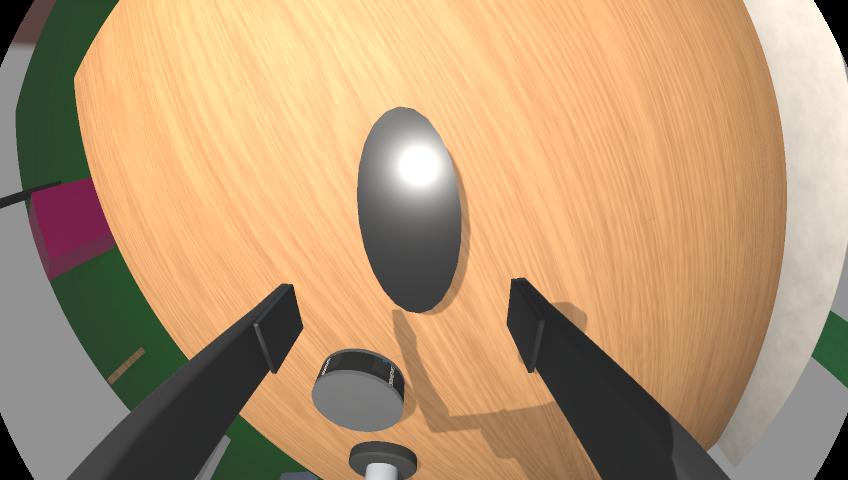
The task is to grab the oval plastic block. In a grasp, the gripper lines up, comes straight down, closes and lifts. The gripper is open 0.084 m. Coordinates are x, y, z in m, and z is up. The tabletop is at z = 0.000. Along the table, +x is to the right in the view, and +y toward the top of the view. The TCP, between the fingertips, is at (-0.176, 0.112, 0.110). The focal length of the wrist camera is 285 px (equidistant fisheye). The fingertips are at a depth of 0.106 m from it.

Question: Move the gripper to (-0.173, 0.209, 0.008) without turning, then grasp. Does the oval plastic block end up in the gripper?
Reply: No.

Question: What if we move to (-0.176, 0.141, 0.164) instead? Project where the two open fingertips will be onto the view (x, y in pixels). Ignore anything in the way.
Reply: (190, 310) and (601, 306)

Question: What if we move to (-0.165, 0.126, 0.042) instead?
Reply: (356, 229) and (496, 224)
